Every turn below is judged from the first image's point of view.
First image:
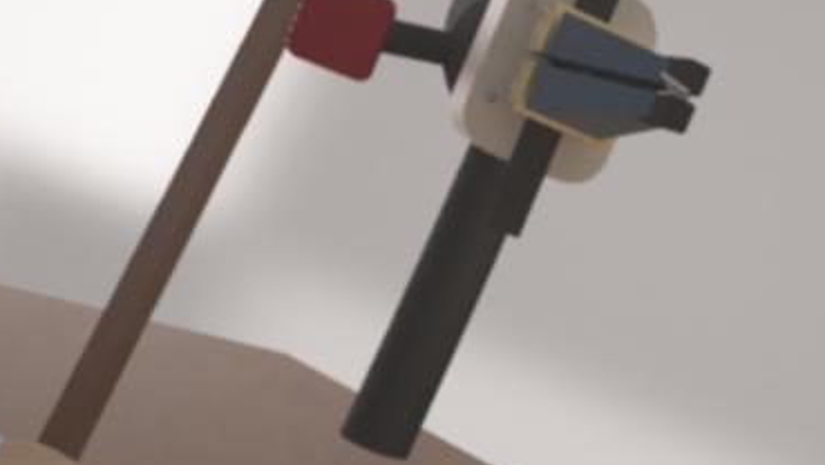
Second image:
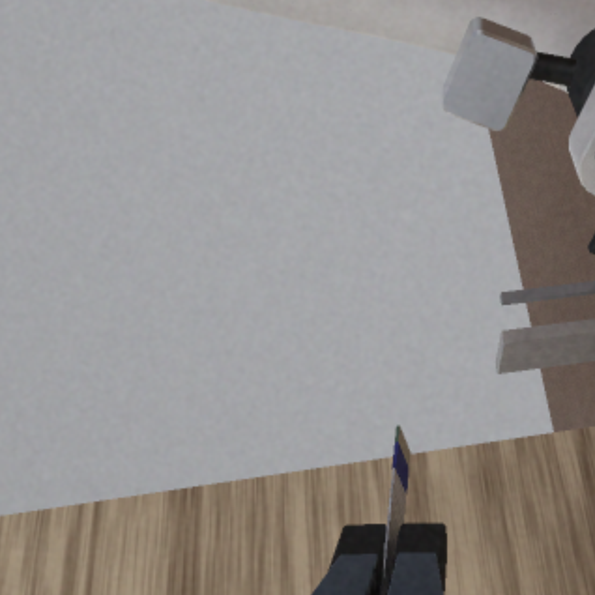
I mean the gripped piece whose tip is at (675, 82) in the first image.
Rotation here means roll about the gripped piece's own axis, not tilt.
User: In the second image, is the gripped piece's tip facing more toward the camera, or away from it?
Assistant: away
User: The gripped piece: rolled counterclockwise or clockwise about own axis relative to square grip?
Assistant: clockwise
